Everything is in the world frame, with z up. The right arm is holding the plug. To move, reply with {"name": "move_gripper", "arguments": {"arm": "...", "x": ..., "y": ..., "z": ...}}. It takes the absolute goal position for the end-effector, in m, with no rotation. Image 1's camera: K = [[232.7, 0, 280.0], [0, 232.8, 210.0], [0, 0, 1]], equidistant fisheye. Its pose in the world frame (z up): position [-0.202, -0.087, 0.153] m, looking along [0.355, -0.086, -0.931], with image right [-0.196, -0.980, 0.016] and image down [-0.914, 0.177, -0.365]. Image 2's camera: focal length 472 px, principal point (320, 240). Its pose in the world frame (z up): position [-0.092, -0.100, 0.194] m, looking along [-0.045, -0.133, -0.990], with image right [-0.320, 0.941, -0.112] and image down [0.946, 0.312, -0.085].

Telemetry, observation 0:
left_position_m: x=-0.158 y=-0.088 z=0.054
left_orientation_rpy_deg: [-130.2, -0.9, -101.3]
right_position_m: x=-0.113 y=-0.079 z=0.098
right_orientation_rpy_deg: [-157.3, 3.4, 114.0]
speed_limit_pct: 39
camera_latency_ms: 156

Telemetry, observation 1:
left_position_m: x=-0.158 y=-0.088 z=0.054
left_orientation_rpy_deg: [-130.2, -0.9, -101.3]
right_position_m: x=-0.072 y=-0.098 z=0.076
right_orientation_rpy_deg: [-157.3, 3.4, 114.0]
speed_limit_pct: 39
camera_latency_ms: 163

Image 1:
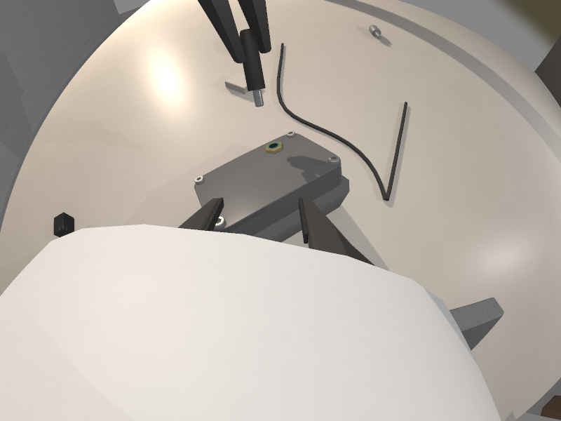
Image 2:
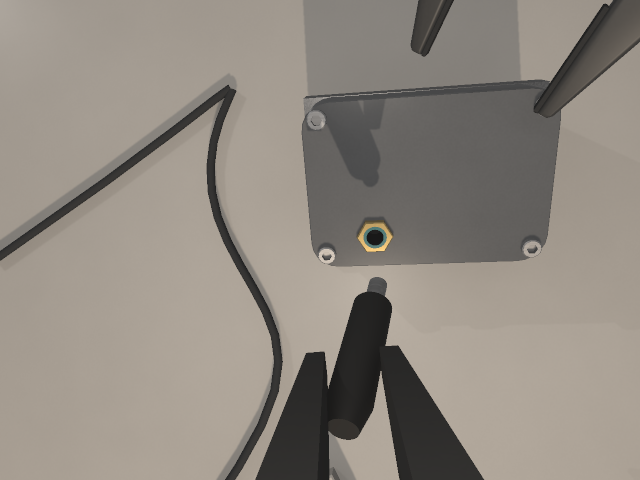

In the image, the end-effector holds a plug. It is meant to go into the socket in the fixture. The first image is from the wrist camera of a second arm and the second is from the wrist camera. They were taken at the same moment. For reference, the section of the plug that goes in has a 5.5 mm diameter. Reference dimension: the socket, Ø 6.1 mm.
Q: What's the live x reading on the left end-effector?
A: -0.158 m
